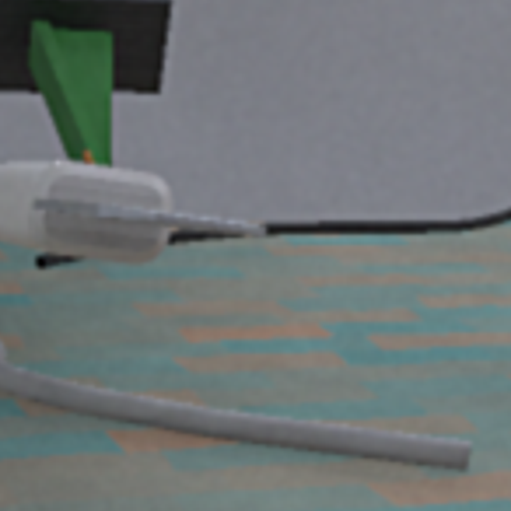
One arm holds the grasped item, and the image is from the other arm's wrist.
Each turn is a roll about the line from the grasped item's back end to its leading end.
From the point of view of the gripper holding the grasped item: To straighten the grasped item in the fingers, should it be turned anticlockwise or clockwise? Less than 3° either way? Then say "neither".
Clockwise

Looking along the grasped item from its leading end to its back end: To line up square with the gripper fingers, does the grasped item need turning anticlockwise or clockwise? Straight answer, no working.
Anticlockwise

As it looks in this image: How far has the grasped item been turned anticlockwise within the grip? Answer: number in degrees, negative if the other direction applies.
-7

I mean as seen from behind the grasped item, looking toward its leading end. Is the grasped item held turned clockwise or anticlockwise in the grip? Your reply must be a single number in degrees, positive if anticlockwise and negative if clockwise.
7
